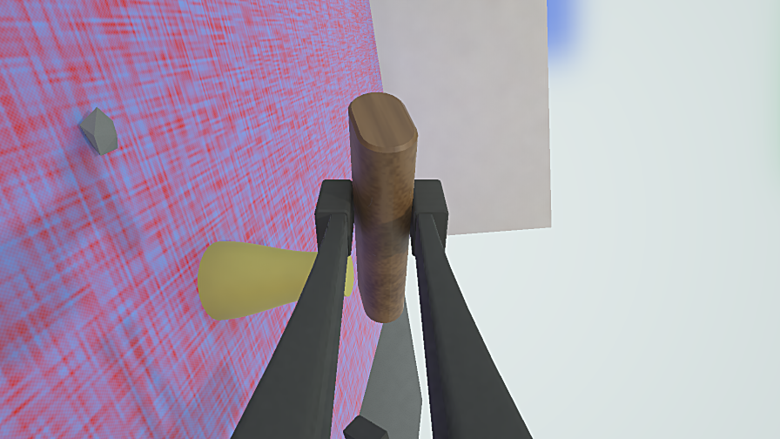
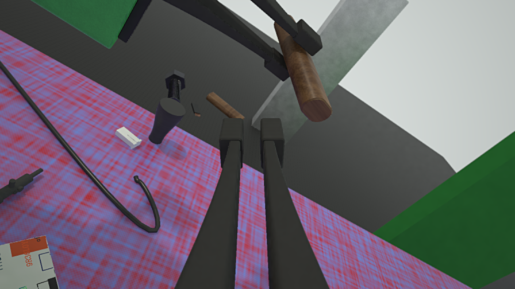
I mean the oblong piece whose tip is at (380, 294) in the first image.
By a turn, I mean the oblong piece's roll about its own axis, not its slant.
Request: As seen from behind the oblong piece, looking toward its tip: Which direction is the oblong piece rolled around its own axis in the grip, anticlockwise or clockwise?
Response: Anticlockwise
